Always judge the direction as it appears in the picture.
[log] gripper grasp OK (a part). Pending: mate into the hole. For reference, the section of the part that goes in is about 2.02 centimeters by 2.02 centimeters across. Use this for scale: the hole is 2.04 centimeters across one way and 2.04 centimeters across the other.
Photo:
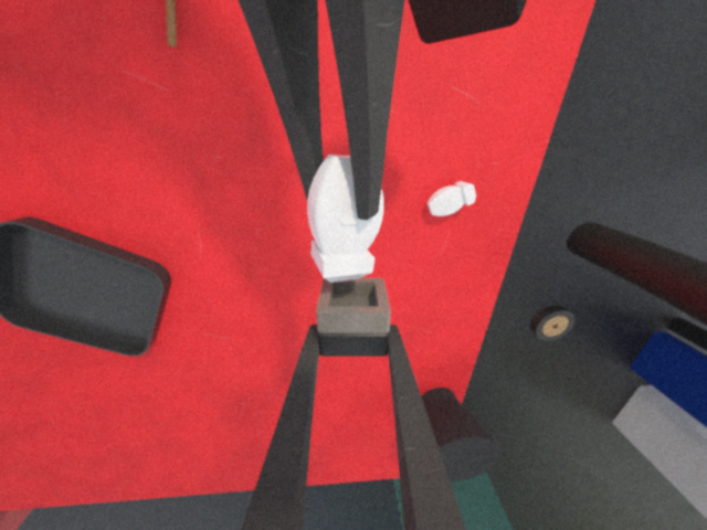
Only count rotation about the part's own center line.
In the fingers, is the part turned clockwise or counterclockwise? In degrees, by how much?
Clockwise, 29°
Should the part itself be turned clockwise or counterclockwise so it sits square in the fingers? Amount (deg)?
Counterclockwise, 29°
